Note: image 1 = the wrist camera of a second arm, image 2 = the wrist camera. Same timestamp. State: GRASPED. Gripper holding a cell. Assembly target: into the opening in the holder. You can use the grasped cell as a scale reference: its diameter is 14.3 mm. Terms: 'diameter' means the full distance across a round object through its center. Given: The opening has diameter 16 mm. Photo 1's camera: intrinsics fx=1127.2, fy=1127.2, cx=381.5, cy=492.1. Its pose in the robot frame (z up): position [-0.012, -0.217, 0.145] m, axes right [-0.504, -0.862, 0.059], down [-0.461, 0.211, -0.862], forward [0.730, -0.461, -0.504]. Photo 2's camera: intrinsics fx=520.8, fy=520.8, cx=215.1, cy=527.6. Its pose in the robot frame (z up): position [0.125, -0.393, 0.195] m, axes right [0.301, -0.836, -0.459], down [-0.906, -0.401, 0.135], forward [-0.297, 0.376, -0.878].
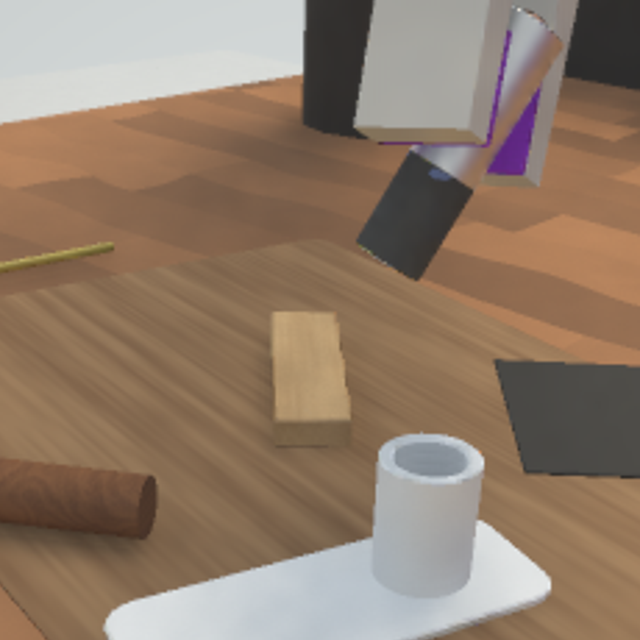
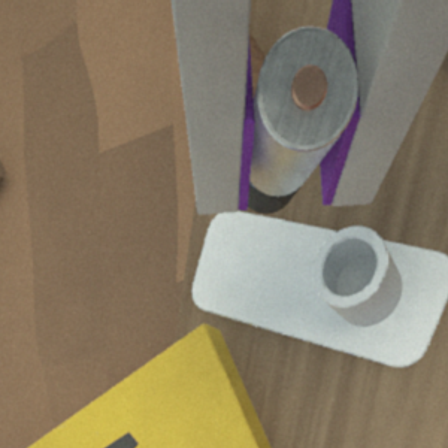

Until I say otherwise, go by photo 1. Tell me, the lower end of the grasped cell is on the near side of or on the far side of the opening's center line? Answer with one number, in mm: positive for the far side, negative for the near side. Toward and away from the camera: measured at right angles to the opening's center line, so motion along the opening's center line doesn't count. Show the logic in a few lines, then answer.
Photo 1: lower end at (386, 262), opening at (431, 456)
Photo 2: lower end at (266, 178), opening at (348, 267)
Let g be the gap along the axis, d the offset away from photo 1's camera, and s the offset to the right in photo 1
s ≈ -12.0 mm
In photo 1 it looks 36.3 mm out along the axis: 0.88 g + 0.47 d + 0.01 s = 36.3
In photo 2 it looks -2.2 mm across the axis (right is positive): 1.0 d - 0.01 s = -2.2
Solving: g = 42.6 mm, d = -2.3 mm
=> -2.3
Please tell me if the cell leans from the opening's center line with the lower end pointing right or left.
left
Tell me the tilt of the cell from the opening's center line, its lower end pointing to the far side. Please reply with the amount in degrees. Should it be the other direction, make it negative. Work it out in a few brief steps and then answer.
If it were straight, the cell would be seen about 71° from end-on
It's seen about 87° from end-on
Its top leans 87 - 71 = 16° to the far side, so its lower end points to the near side
=> -16
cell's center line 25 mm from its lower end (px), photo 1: (457, 146)
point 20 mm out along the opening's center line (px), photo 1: (439, 370)
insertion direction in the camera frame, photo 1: [-0.06, 0.86, 0.50]
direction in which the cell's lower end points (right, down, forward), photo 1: [-0.53, 0.82, 0.23]
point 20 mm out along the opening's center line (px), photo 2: (330, 243)
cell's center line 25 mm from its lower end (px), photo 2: (282, 145)
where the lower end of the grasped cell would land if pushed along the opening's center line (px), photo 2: (319, 242)
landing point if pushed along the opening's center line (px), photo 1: (374, 457)
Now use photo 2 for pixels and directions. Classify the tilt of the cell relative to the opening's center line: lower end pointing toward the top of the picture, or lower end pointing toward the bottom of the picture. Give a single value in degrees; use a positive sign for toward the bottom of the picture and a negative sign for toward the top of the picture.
-13
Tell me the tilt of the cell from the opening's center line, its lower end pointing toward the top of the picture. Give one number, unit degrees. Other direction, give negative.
13
